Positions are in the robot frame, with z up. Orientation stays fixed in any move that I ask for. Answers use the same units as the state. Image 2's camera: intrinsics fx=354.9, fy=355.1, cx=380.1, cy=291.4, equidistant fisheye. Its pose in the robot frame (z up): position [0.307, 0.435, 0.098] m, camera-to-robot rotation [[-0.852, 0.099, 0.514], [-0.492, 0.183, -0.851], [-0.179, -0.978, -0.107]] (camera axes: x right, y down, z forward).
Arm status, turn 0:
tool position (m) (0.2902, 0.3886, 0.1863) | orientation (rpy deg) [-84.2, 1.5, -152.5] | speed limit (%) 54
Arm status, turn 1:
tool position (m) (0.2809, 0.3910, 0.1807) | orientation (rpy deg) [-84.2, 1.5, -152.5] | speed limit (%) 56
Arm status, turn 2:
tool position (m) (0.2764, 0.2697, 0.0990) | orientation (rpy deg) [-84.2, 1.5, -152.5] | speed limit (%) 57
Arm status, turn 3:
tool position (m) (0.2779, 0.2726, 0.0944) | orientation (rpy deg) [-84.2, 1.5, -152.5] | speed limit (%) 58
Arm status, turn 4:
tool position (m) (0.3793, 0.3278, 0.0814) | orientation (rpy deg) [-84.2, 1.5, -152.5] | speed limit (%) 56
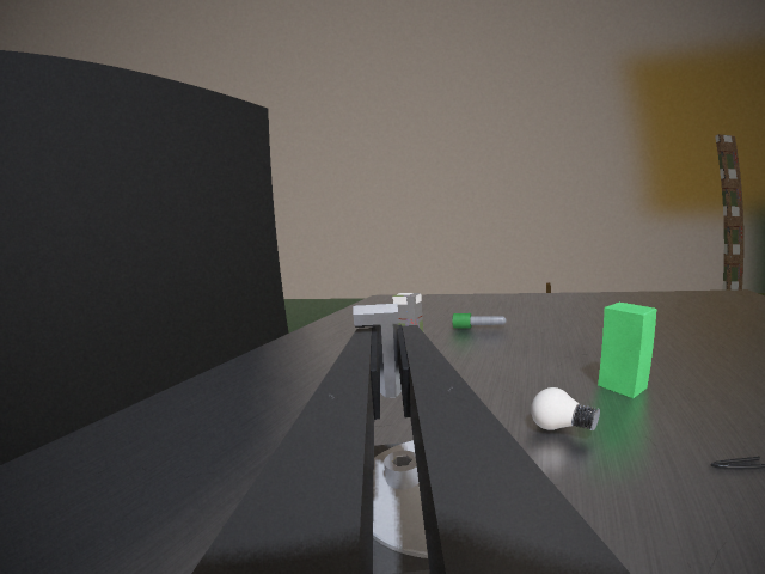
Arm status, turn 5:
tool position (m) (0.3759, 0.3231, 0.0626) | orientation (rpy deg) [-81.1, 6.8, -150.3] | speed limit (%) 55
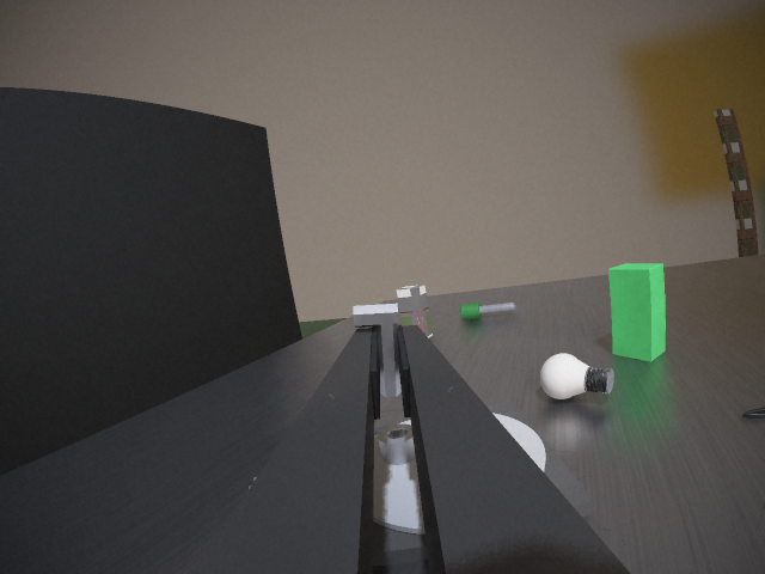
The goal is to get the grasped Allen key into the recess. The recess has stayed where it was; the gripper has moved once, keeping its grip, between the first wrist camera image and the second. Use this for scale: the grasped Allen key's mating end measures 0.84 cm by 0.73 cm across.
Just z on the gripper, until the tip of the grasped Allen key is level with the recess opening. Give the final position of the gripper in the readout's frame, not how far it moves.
(0.3759, 0.3231, 0.0415)

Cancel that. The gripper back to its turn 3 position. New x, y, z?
(0.2779, 0.2726, 0.0944)
